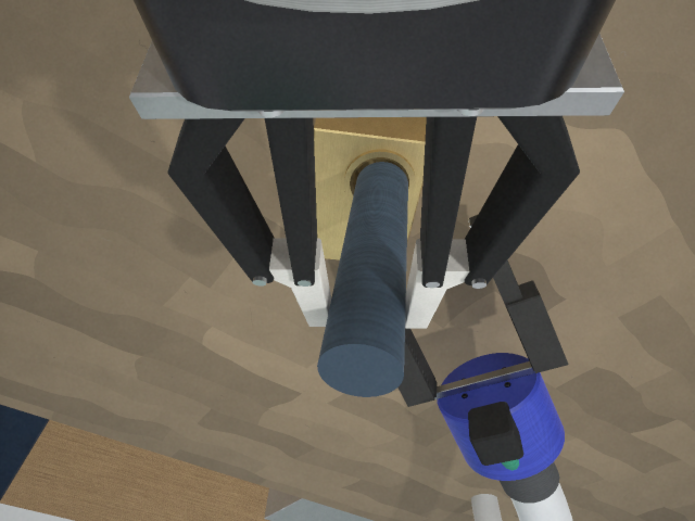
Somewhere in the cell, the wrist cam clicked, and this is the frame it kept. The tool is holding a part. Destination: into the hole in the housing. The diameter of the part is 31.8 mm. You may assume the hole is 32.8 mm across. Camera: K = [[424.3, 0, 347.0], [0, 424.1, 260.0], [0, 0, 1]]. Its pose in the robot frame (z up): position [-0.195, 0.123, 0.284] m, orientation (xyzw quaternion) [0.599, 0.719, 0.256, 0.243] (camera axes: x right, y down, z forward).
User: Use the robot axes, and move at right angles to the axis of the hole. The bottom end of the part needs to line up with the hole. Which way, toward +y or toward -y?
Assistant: -y

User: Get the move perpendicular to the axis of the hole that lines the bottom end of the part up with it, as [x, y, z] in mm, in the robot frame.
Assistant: [1.2, -1.3, 0.0]

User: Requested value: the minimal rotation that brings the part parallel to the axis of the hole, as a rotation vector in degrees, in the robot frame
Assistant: [-5, 1, 0]

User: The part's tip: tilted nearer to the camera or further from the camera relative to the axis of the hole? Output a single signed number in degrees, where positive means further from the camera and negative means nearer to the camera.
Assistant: +1.9

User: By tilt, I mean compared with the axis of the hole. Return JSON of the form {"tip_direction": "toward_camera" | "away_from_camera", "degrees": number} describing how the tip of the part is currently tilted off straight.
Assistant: {"tip_direction": "away_from_camera", "degrees": 1.9}

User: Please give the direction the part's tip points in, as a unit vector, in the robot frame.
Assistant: [0.01, 0.08, -1.00]

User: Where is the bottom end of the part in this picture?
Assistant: (382, 185)

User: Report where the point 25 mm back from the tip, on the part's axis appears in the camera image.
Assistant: (379, 207)

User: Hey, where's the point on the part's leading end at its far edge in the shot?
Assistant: (382, 207)

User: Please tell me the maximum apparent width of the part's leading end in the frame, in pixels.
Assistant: 52

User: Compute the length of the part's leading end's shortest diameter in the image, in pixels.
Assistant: 46

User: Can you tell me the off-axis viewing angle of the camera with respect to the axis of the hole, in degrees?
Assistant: 31.1

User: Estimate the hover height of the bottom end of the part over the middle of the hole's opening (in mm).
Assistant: 3

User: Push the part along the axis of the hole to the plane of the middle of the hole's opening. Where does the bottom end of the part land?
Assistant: (382, 183)

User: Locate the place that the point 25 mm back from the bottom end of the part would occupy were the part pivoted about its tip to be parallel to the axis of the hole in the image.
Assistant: (382, 208)

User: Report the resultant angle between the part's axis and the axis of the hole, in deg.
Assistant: 4.8
